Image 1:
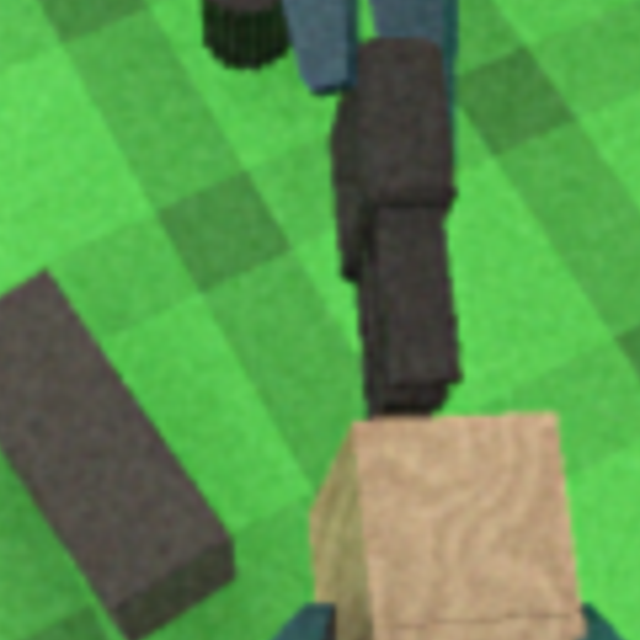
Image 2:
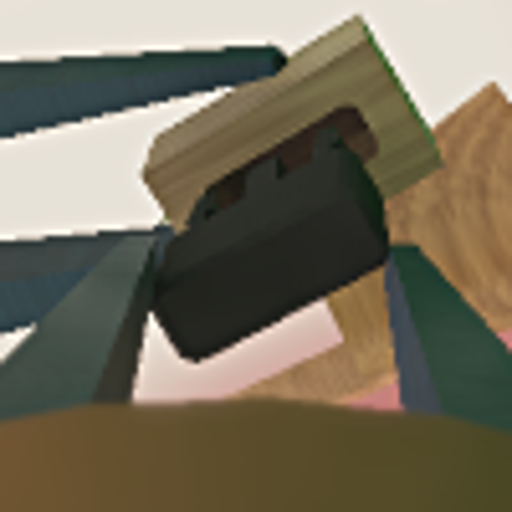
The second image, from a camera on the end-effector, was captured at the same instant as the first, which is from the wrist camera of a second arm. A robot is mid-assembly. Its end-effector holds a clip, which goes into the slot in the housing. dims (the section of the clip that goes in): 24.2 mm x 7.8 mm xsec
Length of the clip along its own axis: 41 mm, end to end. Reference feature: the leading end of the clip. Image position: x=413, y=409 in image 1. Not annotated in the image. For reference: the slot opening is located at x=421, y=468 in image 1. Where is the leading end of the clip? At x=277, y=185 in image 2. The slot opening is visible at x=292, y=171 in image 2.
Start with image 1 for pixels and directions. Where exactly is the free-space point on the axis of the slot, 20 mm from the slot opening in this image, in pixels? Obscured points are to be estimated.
x=404, y=305
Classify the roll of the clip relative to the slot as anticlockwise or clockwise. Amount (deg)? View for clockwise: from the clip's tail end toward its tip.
2° clockwise
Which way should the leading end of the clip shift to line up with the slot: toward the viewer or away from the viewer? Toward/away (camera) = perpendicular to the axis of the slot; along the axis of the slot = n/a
away
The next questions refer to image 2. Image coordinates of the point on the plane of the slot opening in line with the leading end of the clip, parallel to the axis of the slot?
x=277, y=174
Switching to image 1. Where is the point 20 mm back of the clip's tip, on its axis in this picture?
x=396, y=247
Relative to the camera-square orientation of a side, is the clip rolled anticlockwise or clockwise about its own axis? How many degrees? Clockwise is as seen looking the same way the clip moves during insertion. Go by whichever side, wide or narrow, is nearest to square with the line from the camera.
11° anticlockwise
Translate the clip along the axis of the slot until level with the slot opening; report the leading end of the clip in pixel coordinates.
x=419, y=463
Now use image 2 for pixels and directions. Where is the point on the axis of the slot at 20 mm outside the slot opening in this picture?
x=292, y=208
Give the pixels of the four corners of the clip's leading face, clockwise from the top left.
x=195, y=199, x=331, y=124, x=359, y=171, x=223, y=245
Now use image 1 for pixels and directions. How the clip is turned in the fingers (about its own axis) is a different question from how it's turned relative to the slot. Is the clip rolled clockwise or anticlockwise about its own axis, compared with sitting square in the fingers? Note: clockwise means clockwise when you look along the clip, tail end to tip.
anticlockwise
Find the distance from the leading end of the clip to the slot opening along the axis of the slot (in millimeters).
6.4
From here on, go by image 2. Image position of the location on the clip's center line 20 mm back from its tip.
x=273, y=227
